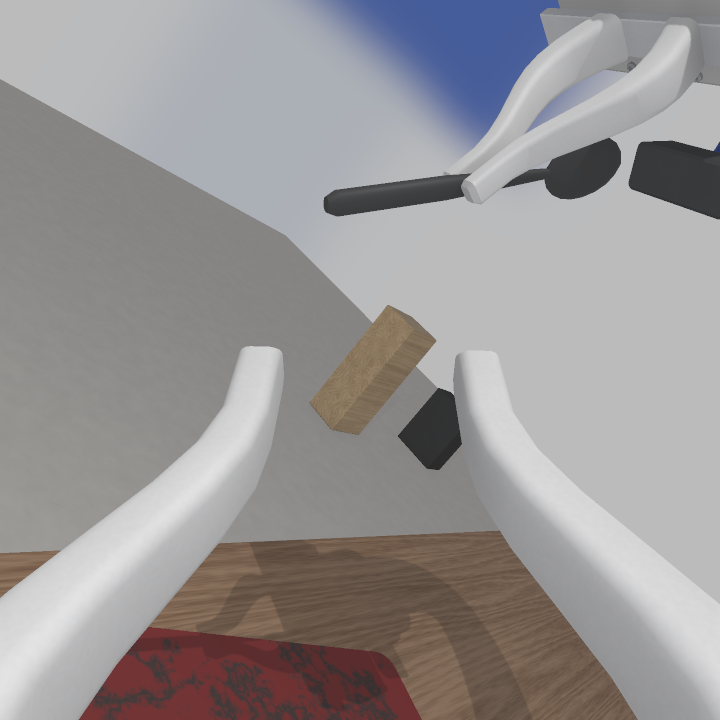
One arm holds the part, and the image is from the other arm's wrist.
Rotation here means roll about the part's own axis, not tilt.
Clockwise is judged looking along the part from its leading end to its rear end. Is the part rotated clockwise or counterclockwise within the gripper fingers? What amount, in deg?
9 deg clockwise
